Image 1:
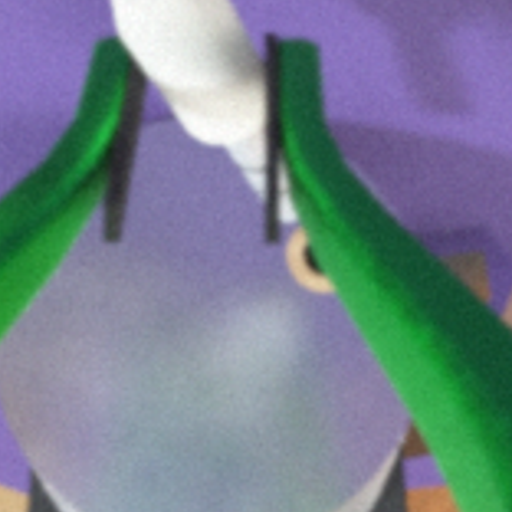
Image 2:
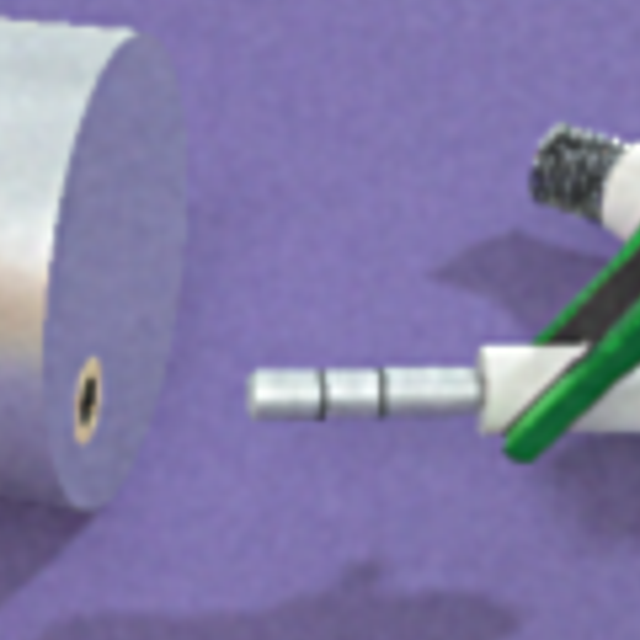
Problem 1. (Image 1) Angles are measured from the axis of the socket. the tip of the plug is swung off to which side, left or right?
right
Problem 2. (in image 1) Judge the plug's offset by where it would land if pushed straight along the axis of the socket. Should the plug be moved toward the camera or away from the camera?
away from the camera
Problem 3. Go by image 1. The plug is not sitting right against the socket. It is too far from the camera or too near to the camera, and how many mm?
Too near to the camera, by 1 mm.
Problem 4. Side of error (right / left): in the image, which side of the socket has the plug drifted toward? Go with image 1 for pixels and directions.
Left
